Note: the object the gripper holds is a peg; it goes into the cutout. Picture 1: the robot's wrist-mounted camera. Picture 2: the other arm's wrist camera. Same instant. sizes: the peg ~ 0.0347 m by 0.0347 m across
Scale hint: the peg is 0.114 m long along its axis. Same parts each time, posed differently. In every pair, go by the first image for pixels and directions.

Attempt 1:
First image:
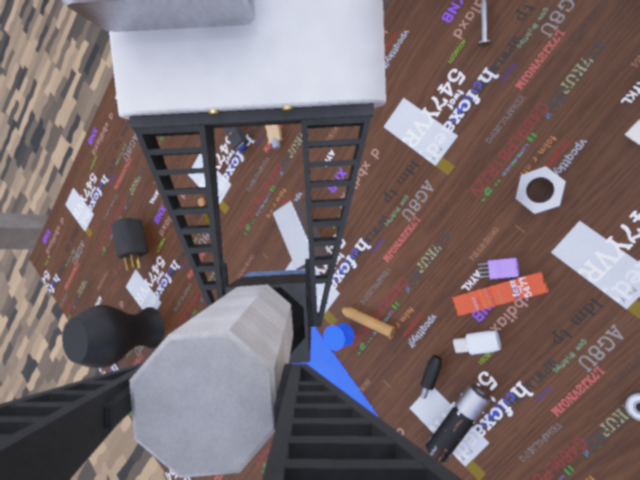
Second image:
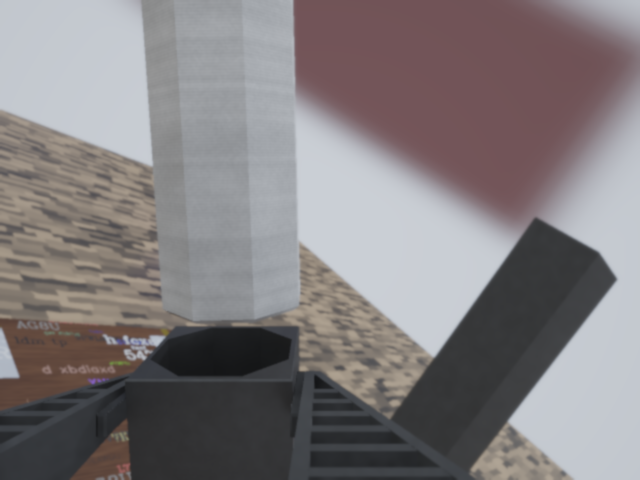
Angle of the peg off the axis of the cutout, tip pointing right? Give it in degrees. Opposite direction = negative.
-1

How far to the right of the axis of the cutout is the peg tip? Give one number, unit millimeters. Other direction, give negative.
-4.3

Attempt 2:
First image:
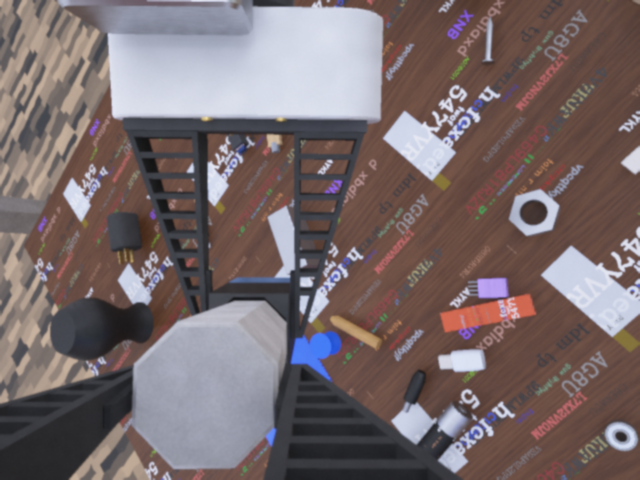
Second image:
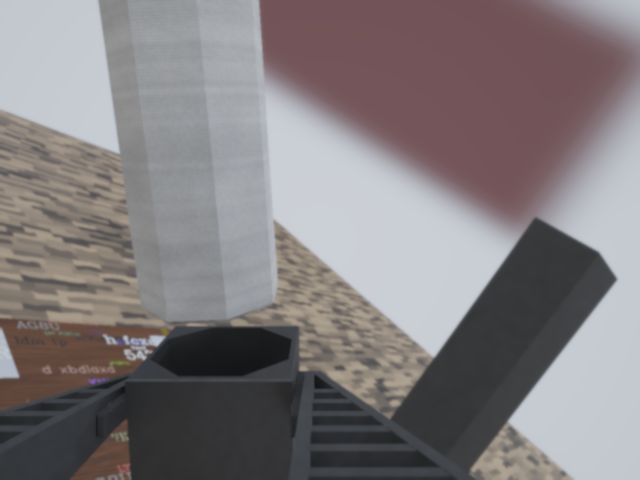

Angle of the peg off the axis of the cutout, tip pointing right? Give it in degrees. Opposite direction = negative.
-3

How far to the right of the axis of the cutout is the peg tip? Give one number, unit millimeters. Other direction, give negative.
2.5

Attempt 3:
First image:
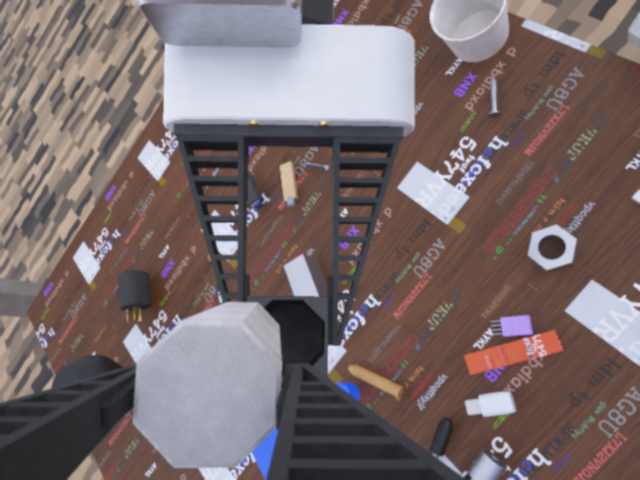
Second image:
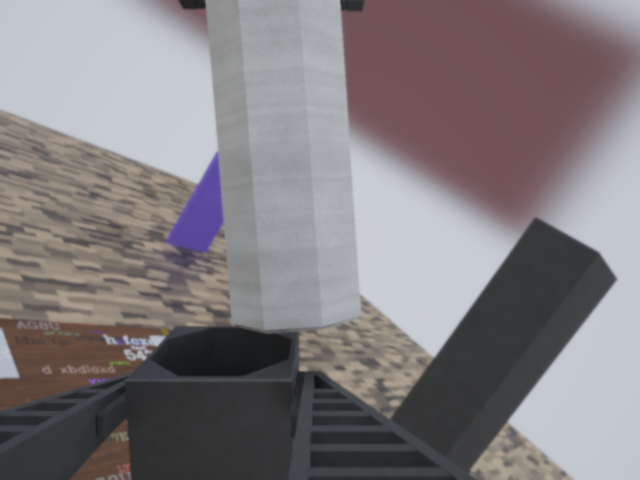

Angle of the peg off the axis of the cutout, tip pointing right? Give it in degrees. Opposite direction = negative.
-4

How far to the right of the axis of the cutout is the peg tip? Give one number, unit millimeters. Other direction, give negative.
-21.0

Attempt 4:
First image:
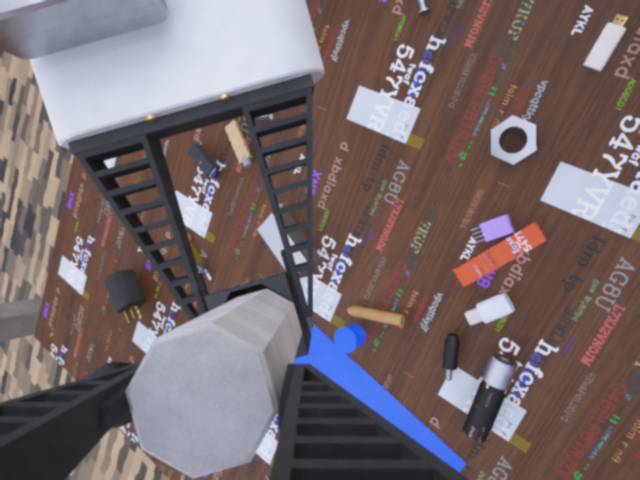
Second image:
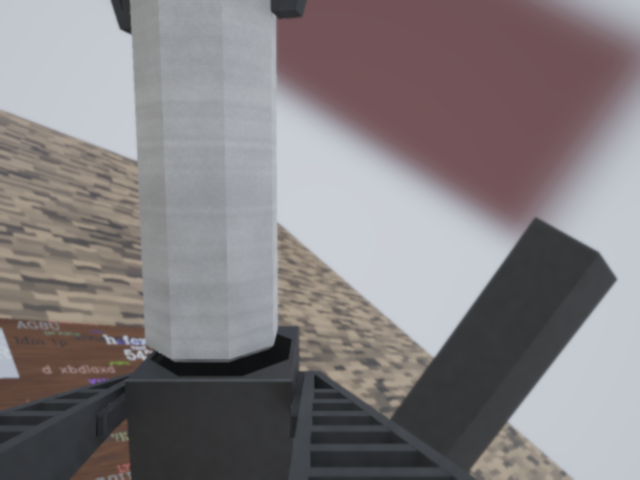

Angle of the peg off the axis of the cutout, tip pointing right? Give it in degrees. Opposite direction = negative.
0

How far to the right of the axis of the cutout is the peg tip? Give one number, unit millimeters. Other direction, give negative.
3.5

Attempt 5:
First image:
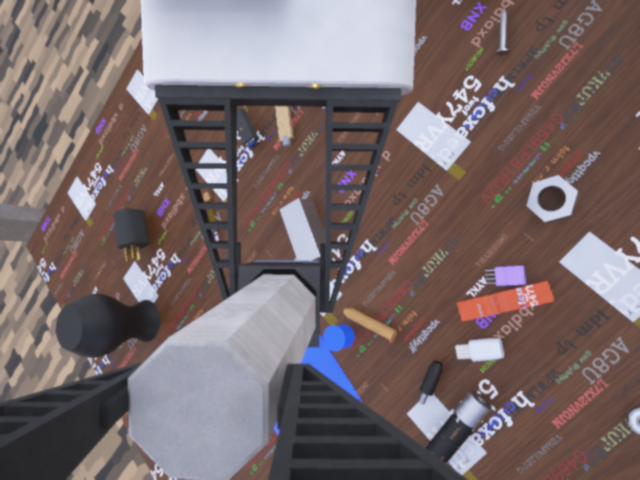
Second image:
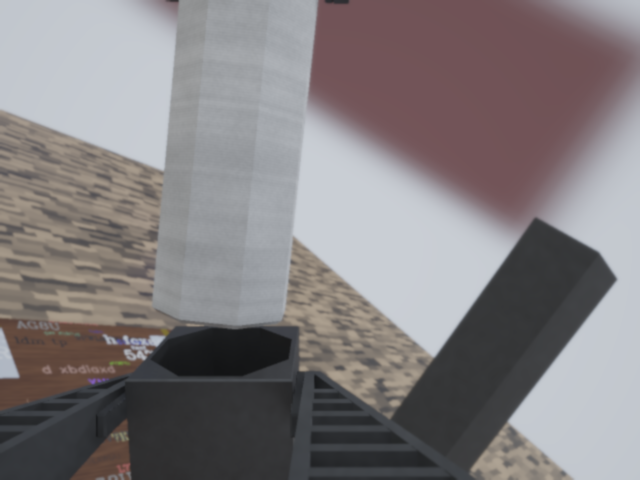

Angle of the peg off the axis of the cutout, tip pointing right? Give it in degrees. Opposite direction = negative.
6

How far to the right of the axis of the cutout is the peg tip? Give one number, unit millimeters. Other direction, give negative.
0.7
